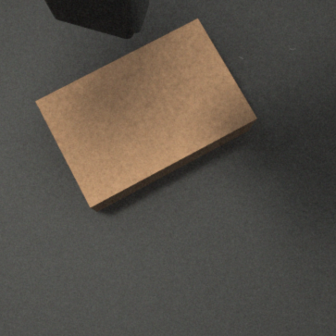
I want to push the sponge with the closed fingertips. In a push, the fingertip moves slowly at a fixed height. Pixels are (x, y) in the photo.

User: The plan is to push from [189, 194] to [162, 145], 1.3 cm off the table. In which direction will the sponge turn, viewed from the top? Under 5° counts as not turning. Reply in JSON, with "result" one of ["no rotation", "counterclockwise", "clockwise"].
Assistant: {"result": "no rotation"}
